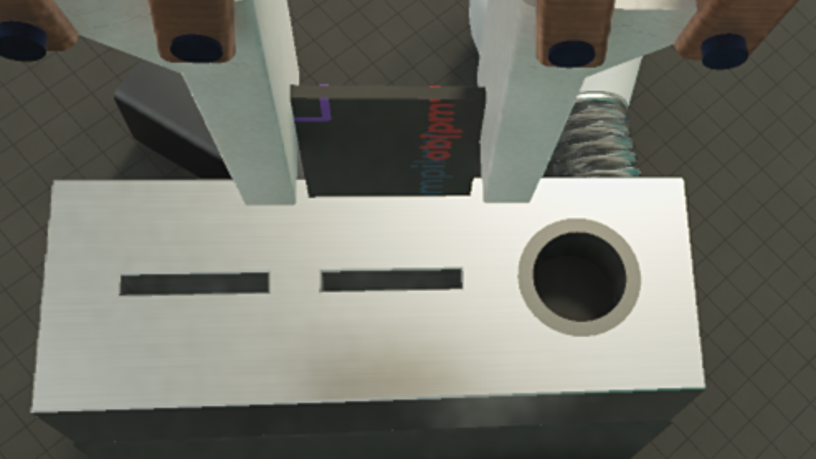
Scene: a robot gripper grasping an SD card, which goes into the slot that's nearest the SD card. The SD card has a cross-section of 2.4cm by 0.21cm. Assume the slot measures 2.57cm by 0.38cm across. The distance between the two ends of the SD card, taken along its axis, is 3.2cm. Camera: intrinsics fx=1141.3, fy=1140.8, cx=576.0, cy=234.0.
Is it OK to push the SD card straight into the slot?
Yes. It's lined up and straight, so push it straight in.
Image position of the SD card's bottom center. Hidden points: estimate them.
(390, 191)
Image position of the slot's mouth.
(392, 279)
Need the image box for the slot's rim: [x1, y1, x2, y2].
[321, 268, 462, 290]
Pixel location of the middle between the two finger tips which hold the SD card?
(389, 136)
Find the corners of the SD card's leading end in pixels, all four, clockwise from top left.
(308, 185), (470, 184), (471, 197), (308, 198)
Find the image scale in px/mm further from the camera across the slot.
5.1
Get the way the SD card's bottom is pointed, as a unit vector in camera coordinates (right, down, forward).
[-0.15, 0.35, 0.93]
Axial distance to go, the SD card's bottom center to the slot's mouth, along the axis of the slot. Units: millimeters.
43.5 mm
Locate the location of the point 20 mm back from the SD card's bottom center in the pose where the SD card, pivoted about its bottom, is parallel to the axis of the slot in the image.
(389, 134)
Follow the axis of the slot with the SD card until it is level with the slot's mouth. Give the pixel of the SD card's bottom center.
(391, 280)
